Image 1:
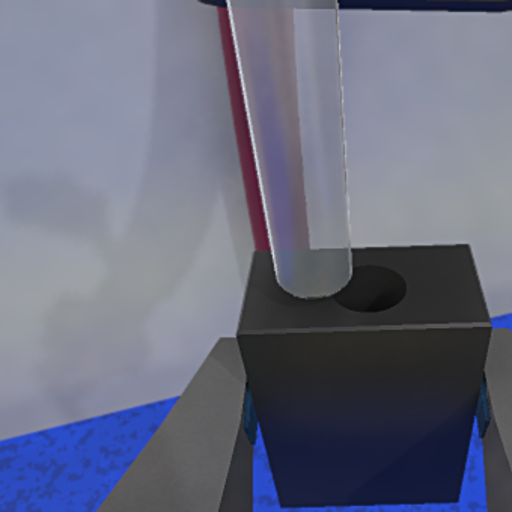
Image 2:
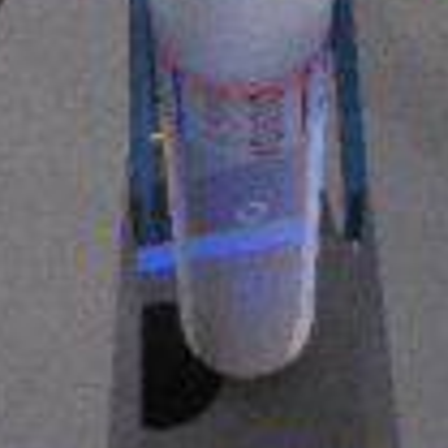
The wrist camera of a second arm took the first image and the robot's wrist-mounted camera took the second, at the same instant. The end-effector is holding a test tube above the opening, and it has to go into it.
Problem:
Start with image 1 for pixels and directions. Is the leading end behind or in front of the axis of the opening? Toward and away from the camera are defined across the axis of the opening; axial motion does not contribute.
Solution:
In front

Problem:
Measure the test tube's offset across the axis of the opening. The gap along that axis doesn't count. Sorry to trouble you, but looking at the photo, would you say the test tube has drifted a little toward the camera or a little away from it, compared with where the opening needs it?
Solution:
toward
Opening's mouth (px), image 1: [368, 287]
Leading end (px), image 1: [314, 277]
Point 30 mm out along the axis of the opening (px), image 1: [365, 128]
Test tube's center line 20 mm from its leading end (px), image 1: [302, 173]
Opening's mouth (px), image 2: [160, 364]
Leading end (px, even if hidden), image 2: [246, 318]
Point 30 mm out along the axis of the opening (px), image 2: [142, 242]
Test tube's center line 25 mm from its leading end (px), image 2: [244, 208]
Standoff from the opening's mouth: 4.0 mm
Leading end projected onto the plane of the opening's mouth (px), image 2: [246, 333]
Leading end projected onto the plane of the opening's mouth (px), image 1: [316, 294]
